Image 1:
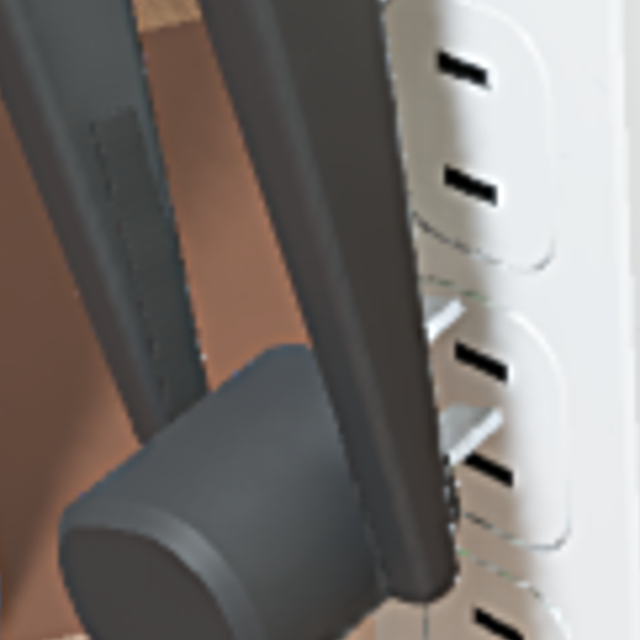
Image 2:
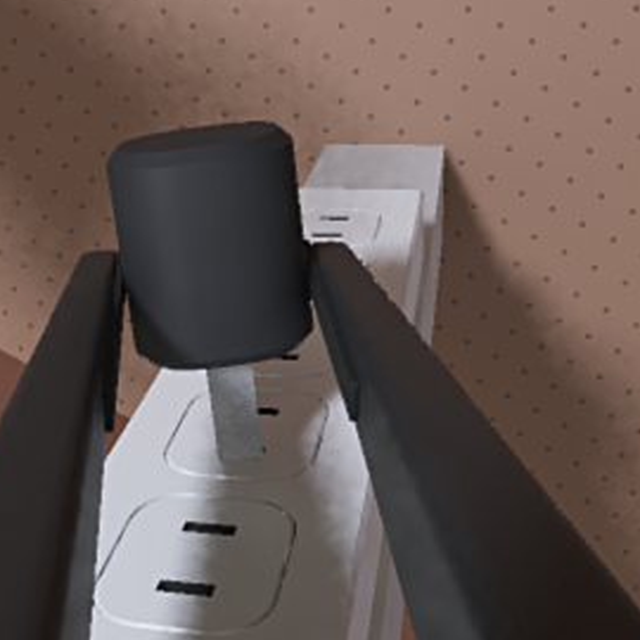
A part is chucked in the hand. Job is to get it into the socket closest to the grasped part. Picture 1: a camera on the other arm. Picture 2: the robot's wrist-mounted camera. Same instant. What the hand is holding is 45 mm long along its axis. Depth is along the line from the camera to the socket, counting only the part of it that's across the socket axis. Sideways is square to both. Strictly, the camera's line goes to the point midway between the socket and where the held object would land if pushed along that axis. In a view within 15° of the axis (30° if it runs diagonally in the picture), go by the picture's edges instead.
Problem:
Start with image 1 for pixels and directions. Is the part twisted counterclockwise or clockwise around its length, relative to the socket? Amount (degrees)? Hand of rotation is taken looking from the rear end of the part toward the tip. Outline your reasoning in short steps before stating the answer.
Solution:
Across its tip, its midline runs from (437, 295) to (481, 417)
Matched to the socket, that would run from (452, 298) to (467, 413)
So it's rolled about 15° counterclockwise
Final answer: 15 degrees counterclockwise
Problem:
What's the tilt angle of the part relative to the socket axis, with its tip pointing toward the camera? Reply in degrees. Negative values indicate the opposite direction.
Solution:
-1
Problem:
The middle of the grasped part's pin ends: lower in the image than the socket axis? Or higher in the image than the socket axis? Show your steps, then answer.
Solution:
Tip at (459, 356), socket at (484, 415)
Gap along the axis ≈ 2.7 mm
Pushed straight in, it lands at (478, 345)
Its miss has a component of 62.4 px up in the image
Scale that way ≈ 9.97 px/mm
Offset = 62.4 / 9.97 = 6.3 mm
Final answer: higher
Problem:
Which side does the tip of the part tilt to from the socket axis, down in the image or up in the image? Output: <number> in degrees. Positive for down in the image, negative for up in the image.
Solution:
-7
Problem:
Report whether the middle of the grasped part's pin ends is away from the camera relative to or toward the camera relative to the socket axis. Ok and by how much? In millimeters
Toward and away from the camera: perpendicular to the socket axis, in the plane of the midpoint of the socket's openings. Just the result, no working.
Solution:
5.4 mm toward
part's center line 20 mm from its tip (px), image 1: (331, 465)
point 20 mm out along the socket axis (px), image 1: (343, 504)
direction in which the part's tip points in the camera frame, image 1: [0.61, -0.44, 0.66]
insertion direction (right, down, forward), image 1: [0.69, -0.34, 0.63]
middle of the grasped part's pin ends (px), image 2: (238, 441)
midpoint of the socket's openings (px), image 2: (248, 430)
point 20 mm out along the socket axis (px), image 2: (243, 311)
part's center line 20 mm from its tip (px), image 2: (221, 312)
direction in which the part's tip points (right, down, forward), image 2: [0.13, 0.96, 0.25]
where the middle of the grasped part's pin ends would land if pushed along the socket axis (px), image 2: (239, 457)
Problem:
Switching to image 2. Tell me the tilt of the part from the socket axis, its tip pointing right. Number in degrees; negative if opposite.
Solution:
5
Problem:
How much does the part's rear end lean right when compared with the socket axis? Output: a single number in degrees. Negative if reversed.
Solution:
-5
